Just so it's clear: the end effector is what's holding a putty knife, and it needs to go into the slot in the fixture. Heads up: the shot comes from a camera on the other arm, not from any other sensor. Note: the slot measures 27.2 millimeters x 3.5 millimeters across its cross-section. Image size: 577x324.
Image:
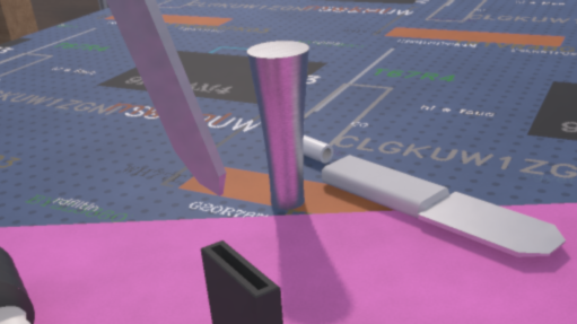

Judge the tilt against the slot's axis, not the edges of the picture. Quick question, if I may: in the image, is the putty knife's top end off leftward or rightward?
It is off 14° leftward.
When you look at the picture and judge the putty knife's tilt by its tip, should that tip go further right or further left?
The tip should go further left.
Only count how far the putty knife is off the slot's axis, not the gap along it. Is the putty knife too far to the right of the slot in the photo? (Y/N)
N
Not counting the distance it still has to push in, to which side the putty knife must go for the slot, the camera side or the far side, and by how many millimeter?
To the far side, 2 mm.
